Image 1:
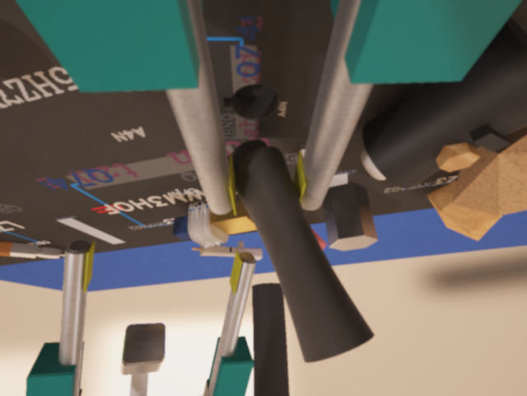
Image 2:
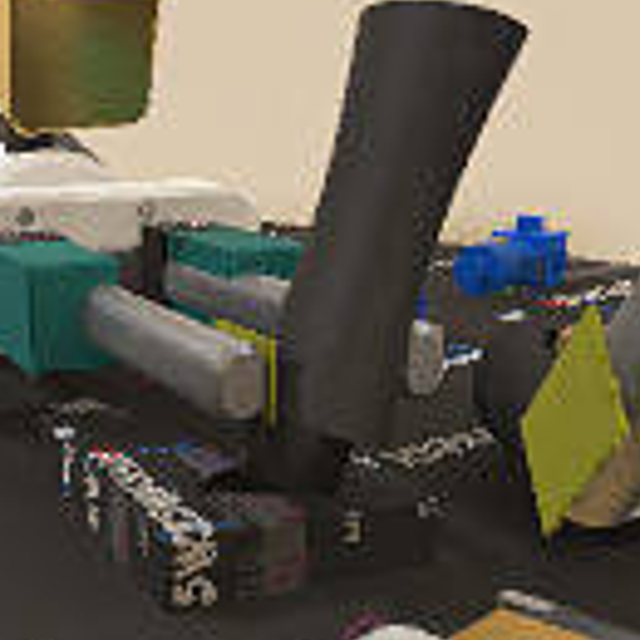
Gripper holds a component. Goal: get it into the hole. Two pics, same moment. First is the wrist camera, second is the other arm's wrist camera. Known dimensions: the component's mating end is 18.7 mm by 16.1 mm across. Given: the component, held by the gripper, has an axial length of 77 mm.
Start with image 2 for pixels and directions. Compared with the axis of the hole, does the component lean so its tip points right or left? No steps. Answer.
left

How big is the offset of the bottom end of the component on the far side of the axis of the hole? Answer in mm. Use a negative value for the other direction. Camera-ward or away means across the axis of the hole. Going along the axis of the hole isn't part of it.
-19.6

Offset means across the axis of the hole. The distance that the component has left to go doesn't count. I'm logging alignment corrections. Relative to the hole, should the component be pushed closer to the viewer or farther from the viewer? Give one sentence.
It should be pushed farther from the viewer.

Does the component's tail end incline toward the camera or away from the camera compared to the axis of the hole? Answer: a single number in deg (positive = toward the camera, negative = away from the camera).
-8.8
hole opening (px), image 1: [255, 103]
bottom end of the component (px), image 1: [248, 152]
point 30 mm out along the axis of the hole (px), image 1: [258, 175]
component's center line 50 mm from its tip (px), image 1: [299, 265]
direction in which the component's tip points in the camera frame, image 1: [-0.37, -0.83, 0.41]
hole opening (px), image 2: [253, 479]
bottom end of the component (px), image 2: [291, 481]
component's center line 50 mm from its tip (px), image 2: [384, 194]
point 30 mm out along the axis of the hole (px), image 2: [254, 324]
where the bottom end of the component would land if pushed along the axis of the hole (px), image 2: [290, 517]
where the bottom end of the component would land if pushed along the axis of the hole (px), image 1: [248, 139]

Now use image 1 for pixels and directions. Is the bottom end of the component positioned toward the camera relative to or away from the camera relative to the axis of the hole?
away

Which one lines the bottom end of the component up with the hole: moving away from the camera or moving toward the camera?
toward
